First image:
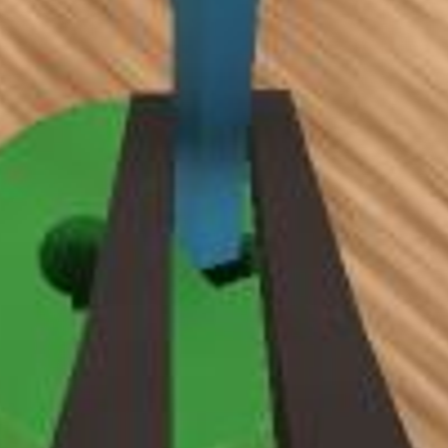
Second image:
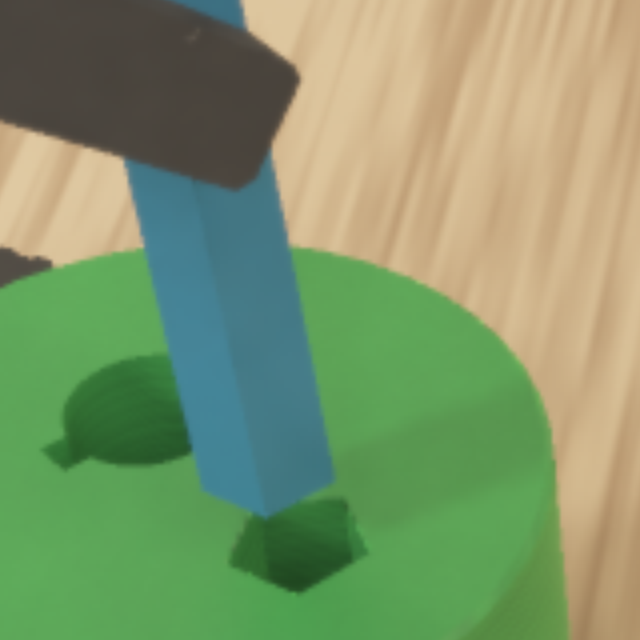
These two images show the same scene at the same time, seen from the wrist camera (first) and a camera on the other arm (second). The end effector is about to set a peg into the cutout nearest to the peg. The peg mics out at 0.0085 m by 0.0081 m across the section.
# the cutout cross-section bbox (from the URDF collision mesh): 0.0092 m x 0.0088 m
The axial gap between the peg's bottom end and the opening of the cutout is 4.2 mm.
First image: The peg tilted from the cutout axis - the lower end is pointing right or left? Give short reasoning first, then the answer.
Lower end at [209, 239]
50 mm back along its center line: [217, 27]
If it were straight, that would be at [236, 24]
The difference has a component of 19.1 px left
At about 10.21 px/mm, that's 19.1 / 10.21 = 1.9 mm
Its top leans asin(1.9 / 50) = 2° that way, so its lower end points right
Answer: right
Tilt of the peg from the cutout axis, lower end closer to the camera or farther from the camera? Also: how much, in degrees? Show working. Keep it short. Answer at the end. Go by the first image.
If it were straight, the peg would be seen about 25° from end-on
It's seen about 25° from end-on
Its top leans 25 - 25 = 0°
Answer: 0°
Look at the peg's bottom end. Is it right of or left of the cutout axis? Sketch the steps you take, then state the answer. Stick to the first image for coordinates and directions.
Lower end at [209, 239], cutout at [225, 254]
Gap along the axis ≈ 4.2 mm
Pushed straight in, it lands at [207, 253]
Its miss has a component of 17.3 px left
Scale that way ≈ 7.99 px/mm
Offset = 17.3 / 7.99 = 2.2 mm
Answer: left
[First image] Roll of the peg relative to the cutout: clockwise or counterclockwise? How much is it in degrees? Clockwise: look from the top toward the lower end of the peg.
clockwise, 2°
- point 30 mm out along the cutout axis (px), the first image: [242, 141]
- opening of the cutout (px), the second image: [298, 541]
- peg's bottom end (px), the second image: [271, 475]
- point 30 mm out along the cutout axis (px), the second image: [227, 152]
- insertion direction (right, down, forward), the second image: [0.03, 0.64, 0.77]
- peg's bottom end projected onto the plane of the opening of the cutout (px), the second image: [280, 523]
